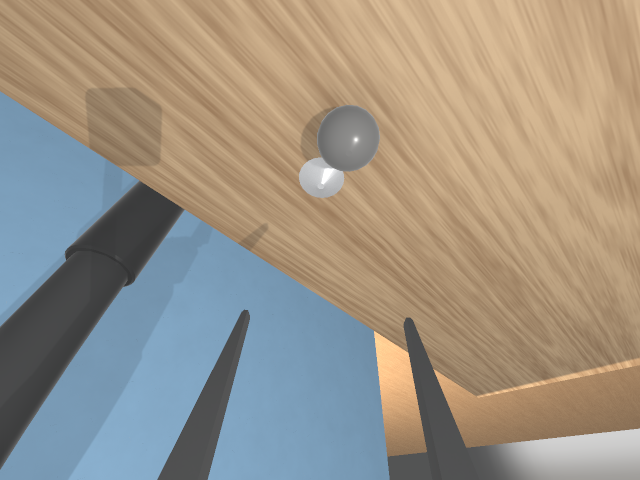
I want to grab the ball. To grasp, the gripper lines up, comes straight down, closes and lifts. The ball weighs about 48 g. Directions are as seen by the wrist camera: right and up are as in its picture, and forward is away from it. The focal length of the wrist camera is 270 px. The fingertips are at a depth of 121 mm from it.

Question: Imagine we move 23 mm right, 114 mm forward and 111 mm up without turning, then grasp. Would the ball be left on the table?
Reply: No

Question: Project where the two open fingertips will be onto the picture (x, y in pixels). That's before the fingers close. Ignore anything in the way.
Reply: [309, 151] and [390, 153]

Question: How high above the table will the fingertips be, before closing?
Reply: 31 mm

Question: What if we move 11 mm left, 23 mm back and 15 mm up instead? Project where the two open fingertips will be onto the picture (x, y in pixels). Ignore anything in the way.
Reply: [204, 290] and [395, 298]

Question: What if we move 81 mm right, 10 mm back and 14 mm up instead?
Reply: [437, 285] and [611, 292]

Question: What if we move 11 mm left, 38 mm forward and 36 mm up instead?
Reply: [248, 234] and [366, 239]

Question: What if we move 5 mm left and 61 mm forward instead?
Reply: [264, 288] and [368, 293]
